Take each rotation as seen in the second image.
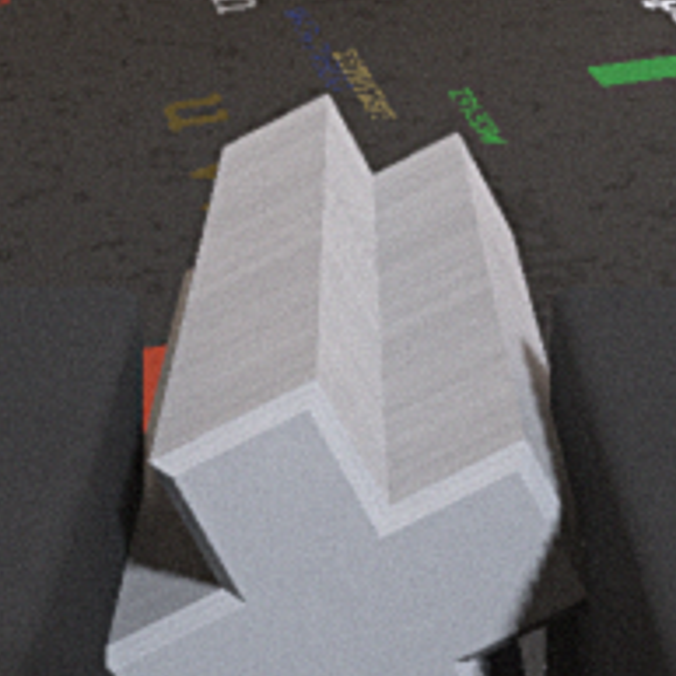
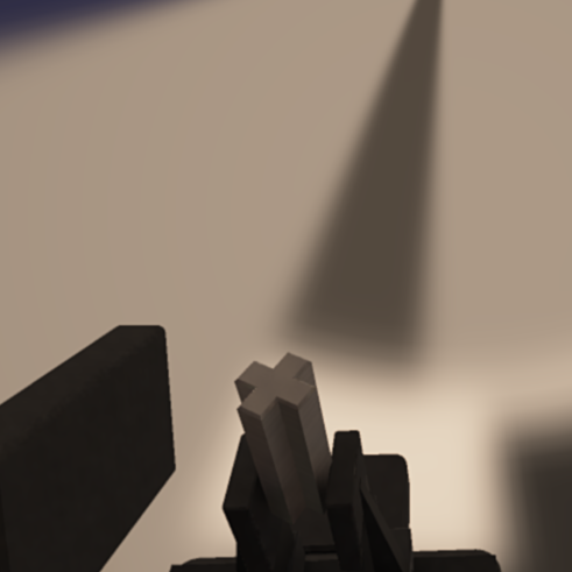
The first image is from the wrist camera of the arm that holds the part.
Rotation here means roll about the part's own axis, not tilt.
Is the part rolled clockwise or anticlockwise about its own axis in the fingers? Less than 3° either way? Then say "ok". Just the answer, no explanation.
clockwise

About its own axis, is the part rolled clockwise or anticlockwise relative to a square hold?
clockwise
